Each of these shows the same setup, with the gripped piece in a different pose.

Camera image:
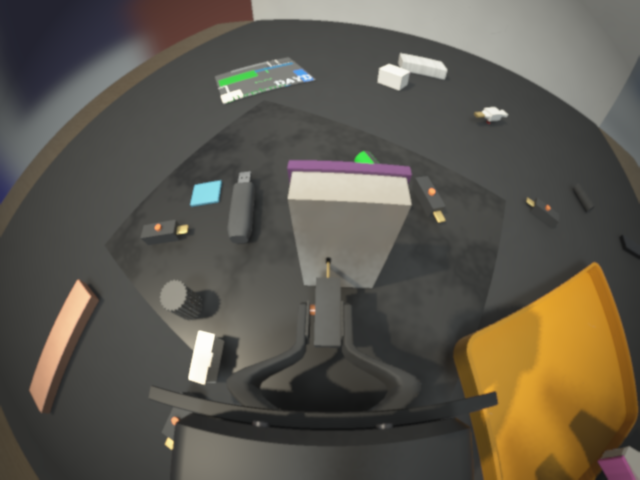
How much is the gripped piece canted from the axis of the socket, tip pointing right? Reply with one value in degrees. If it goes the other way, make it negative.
-1.9
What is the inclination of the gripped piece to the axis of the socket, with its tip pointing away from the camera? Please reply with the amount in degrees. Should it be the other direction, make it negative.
-0.9
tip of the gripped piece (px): (328, 265)

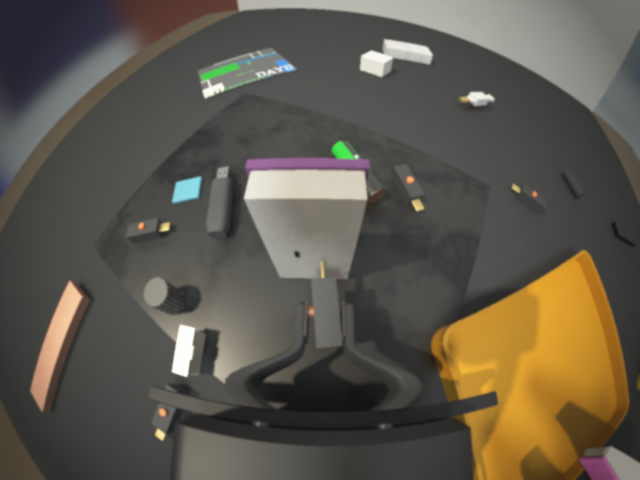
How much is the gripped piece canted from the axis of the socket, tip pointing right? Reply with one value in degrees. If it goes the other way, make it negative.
-6.1
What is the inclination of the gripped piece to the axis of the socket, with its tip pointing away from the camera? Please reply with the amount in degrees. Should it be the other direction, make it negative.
-4.3
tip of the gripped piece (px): (321, 263)

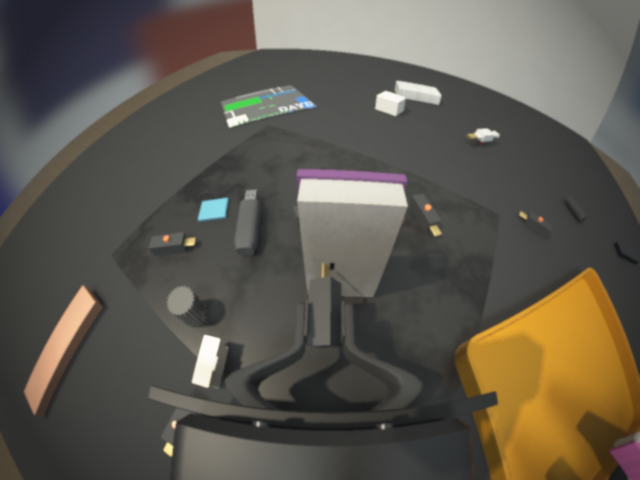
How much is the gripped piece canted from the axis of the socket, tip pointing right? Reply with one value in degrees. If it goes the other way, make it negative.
-1.8
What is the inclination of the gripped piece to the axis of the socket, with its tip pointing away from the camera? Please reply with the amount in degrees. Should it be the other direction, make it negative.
-7.7
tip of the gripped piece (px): (325, 265)
